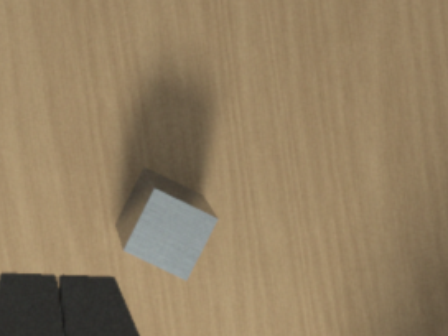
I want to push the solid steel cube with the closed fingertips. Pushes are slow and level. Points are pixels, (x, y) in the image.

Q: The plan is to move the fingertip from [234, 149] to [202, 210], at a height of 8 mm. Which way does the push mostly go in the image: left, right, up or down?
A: down

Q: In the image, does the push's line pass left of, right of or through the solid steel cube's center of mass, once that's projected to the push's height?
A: Right of it

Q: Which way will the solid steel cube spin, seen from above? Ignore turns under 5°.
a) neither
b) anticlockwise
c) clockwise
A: c
